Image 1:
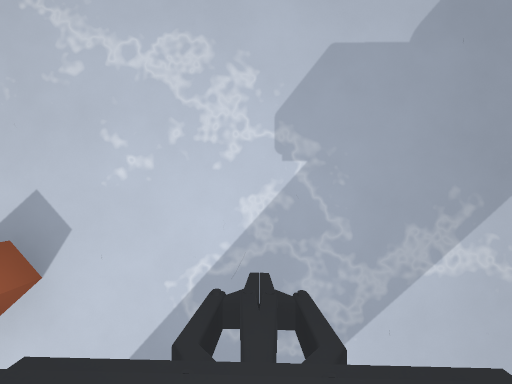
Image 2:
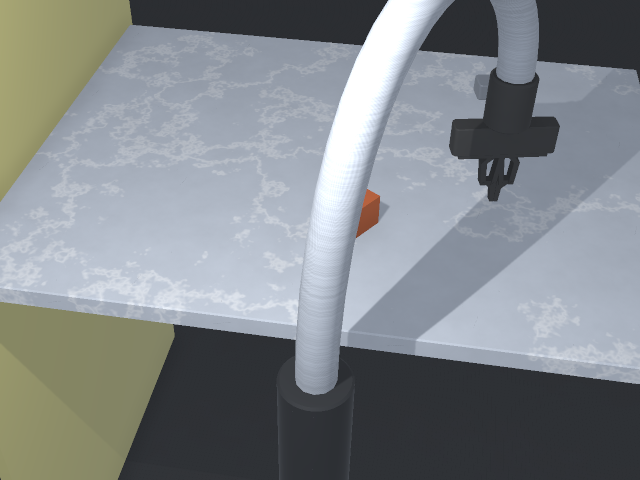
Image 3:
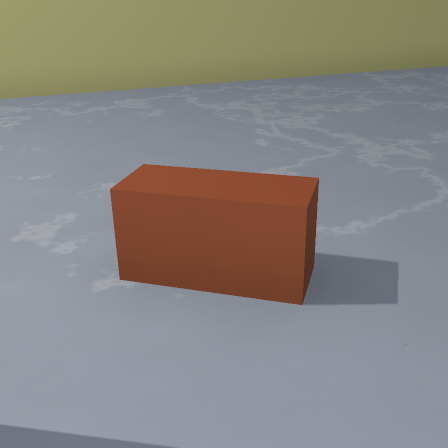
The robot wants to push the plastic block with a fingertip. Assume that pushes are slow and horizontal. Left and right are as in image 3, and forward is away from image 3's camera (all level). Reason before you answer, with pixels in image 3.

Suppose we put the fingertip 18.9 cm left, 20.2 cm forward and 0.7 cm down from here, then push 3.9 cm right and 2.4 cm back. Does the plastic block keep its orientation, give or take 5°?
Center of mass: (217, 229)
Path: (115, 210) to (184, 227)
Looking along the push, its line passes 0.1 cm right of the center of mass.
That leaves almost no lever to turn it.
Answer: Yes.
